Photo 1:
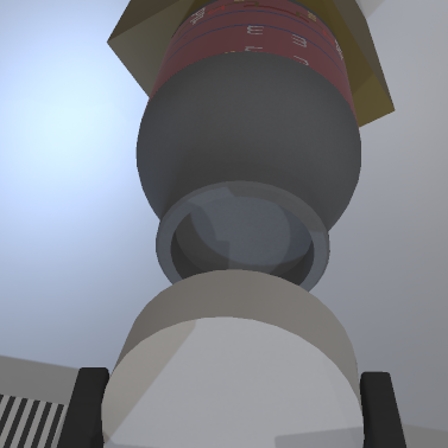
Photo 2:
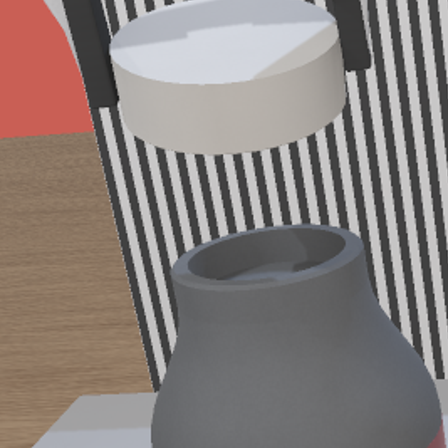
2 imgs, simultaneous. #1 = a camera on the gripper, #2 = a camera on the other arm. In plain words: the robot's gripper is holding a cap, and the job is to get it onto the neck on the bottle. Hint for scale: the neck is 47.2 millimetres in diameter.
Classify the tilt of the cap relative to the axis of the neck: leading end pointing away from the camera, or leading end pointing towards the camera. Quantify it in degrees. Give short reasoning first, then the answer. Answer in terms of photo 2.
If it were straight, the cap would be seen about 79° from end-on
It's seen about 66° from end-on
Its tail end leans 79 - 66 = 13° towards the camera, so its leading end points away from the camera
Final answer: Away, 13 degrees
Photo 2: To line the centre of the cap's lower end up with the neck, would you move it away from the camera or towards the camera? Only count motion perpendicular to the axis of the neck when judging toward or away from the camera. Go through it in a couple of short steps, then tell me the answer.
Photo 2: leading end at (236, 104), neck at (267, 253)
Photo 1: leading end at (239, 372), neck at (242, 253)
Let g be the gap along the axis, d the offset away from photo 2's camera, and s the offset to the right in photo 2
s ≈ -1.0 mm
In photo 2 it looks 35.1 mm out along the axis: 0.96 g + 0.29 d = 35.1
In photo 1 it looks 25.4 mm out along the axis: 0.68 g + 0.72 d + 0.11 s = 25.4
Solving: g = 36.2 mm, d = 1.3 mm
Final answer: Towards
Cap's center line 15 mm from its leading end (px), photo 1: (231, 424)
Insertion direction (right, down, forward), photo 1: [0.02, -0.48, 0.88]
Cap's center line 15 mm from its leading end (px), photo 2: (226, 43)
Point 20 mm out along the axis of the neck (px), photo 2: (252, 173)
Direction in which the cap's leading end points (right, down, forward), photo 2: [0.02, 0.79, 0.61]
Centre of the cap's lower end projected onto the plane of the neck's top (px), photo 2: (262, 252)
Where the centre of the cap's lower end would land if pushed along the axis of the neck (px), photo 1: (246, 256)
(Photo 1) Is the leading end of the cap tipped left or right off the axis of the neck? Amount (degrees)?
Right, 3 degrees
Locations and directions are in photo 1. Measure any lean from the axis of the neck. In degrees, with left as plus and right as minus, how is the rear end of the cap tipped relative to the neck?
+3°
